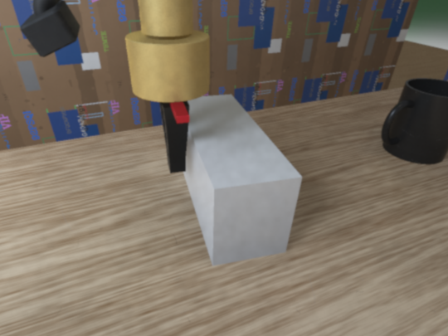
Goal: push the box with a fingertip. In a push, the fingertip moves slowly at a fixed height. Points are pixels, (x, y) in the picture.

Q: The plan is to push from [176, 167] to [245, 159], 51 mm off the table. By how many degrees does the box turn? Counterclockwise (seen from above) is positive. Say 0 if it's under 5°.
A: 0
